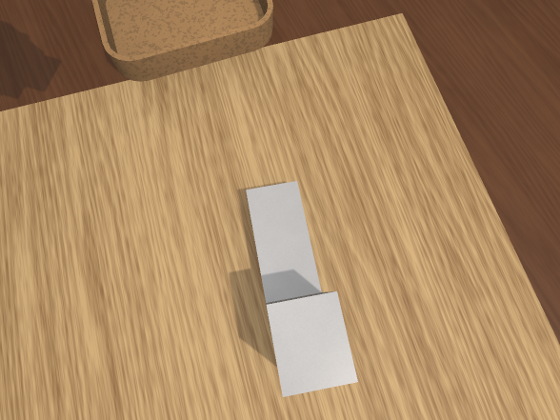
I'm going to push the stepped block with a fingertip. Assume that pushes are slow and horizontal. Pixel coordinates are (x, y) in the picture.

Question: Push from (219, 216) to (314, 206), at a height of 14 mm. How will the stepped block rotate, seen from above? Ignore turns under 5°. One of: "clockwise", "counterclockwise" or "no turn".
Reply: clockwise
